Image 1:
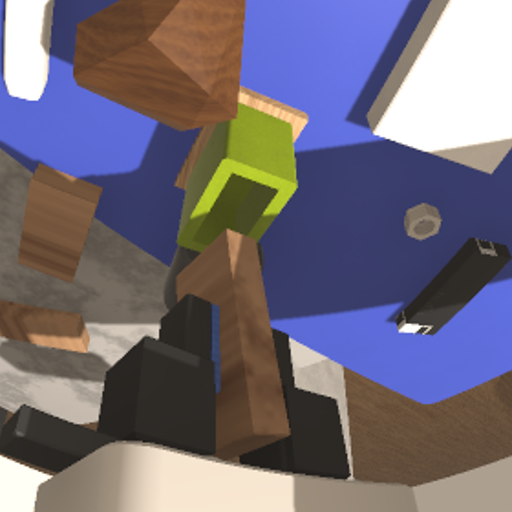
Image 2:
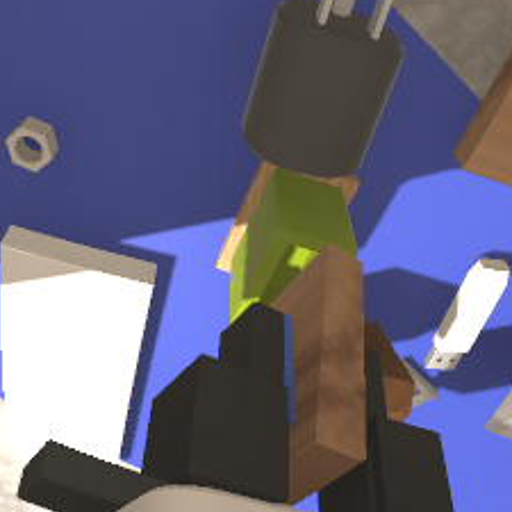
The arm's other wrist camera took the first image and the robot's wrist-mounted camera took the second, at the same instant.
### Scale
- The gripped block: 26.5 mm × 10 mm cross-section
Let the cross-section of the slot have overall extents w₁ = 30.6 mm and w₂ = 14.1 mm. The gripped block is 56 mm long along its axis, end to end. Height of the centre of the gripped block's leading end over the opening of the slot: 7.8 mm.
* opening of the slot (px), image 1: [233, 217]
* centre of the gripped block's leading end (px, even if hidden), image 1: [214, 258]
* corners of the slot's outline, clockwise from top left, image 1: [232, 172], [279, 190], [233, 254], [191, 240]
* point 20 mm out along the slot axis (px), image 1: [229, 271]
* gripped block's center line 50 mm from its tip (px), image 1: [232, 424]
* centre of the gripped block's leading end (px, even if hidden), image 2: [312, 285]
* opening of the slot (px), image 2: [291, 292]
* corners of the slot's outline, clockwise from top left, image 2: [288, 244], [339, 258], [293, 335], [246, 323]
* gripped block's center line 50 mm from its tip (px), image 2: [297, 453]
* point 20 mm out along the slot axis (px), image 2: [296, 349]
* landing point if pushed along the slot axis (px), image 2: [310, 265]
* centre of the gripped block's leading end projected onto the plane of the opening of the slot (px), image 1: [216, 238]

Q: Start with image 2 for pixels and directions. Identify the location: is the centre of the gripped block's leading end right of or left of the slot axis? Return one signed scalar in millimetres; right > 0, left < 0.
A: 6

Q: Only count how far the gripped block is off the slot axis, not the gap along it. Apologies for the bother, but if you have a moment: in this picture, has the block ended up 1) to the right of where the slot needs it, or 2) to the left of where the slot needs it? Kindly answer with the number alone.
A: 1

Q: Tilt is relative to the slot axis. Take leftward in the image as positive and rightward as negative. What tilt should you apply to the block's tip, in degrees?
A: 8.3°

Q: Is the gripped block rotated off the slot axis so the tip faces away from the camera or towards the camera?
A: away

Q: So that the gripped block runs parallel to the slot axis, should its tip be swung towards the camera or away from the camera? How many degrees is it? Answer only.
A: towards, 4.0°

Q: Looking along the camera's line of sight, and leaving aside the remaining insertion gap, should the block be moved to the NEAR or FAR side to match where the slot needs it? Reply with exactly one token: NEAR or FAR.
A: FAR

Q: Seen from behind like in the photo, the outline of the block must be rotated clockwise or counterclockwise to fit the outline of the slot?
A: counterclockwise

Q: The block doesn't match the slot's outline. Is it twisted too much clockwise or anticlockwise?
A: clockwise
